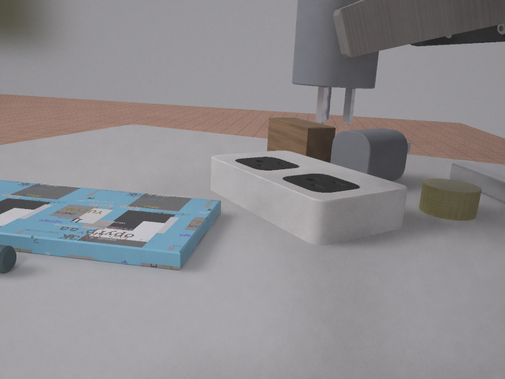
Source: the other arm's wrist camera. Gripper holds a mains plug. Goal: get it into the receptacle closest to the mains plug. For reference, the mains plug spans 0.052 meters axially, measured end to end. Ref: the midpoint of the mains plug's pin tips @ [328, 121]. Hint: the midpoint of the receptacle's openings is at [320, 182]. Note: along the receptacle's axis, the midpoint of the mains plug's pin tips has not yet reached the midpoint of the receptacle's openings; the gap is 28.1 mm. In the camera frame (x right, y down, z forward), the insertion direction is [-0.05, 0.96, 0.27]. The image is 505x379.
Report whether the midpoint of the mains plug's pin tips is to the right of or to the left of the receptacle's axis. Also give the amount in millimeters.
Right, 0.9 mm
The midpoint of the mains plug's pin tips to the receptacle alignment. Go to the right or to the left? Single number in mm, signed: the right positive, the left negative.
-0.9
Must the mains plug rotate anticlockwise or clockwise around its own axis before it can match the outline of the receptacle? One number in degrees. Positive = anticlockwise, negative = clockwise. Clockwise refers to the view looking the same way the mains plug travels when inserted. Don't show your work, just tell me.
19
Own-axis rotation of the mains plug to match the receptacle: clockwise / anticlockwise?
Anticlockwise
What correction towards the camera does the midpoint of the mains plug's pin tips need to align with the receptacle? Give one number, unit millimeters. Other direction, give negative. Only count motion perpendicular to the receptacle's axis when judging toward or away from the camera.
-0.8
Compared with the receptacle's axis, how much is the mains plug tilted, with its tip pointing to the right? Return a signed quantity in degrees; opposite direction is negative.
0
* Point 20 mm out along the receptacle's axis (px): [324, 139]
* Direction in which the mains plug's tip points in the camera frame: [-0.05, 0.96, 0.26]
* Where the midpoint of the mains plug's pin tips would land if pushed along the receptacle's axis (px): [322, 182]
